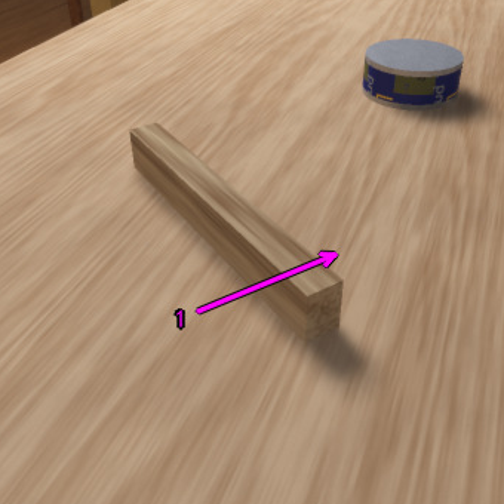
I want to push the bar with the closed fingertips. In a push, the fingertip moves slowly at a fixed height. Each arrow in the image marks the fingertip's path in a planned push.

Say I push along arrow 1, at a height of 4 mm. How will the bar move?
It slides, and turns counterclockwise by about 30° (seen from above).
